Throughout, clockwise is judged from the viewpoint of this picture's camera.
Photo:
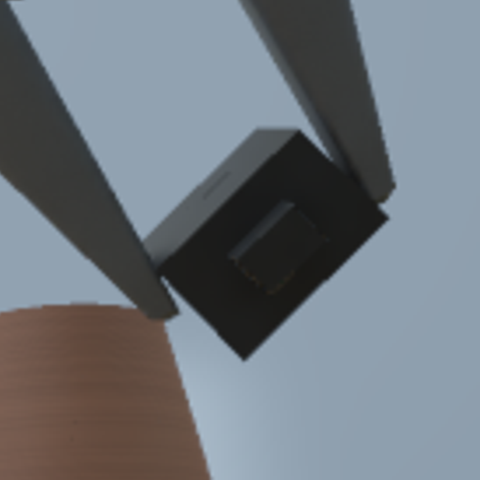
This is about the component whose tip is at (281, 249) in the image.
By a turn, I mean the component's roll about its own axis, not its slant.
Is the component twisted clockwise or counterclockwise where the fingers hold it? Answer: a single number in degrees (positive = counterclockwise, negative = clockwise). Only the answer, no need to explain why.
15

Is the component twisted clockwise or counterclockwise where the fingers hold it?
counterclockwise
